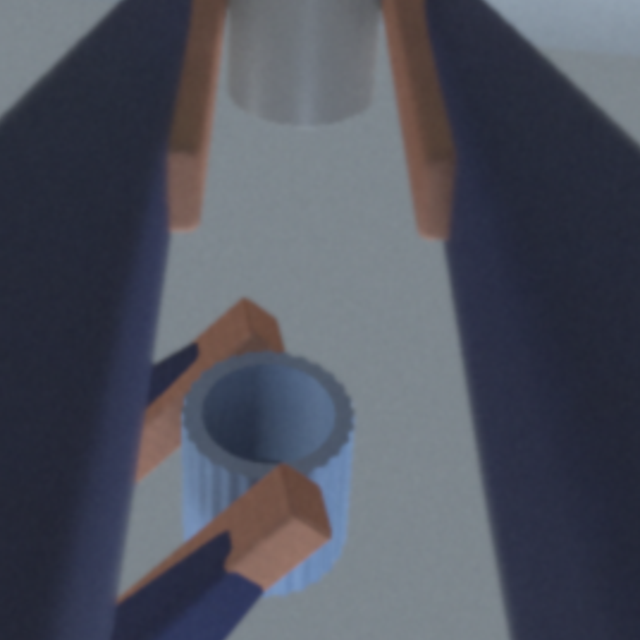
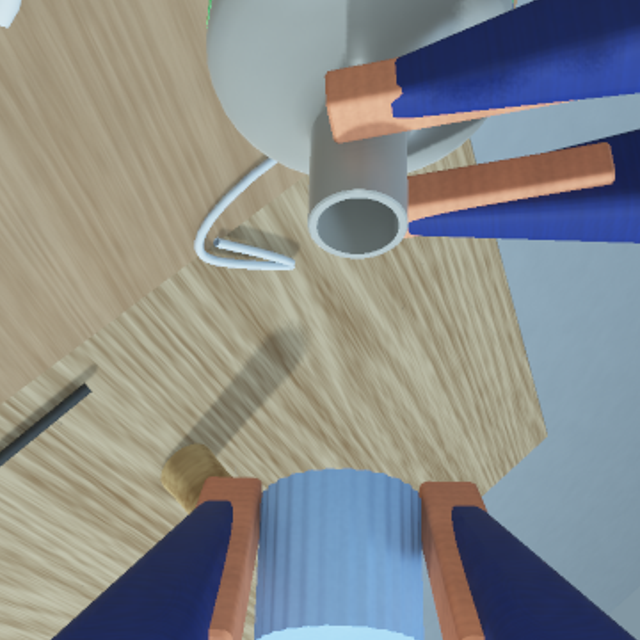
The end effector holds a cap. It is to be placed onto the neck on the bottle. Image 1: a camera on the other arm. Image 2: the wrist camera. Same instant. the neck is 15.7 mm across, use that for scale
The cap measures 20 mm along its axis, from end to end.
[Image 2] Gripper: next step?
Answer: Shift the cap 2.1 mm right and 2.0 mm farther from the camera. Then push it straight on.
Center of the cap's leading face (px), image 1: [268, 411]
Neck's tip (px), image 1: [300, 89]
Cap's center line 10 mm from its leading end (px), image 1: [266, 469]
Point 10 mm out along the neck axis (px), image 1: [297, 168]
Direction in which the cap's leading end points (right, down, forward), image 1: [0.02, -0.89, -0.46]
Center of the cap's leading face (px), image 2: [340, 502]
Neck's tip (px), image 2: [357, 227]
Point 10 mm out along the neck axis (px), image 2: [357, 280]
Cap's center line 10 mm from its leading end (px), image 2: [339, 572]
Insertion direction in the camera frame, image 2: [0.03, -0.94, 0.35]
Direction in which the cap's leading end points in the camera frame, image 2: [0.03, -0.94, 0.35]
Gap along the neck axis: 47.7 mm
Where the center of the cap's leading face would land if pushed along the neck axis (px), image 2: [344, 218]
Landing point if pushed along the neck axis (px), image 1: [279, 80]
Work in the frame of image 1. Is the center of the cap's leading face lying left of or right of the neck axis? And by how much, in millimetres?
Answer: 2.3 mm left
